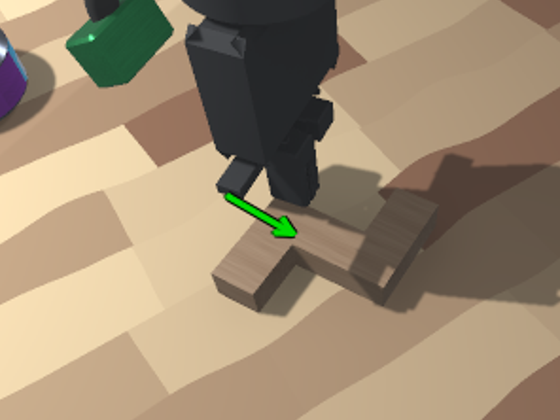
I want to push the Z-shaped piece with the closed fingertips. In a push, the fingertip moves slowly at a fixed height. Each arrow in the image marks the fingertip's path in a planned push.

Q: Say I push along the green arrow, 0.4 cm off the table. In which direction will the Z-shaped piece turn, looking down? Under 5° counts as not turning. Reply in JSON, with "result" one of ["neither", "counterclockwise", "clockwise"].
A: {"result": "neither"}
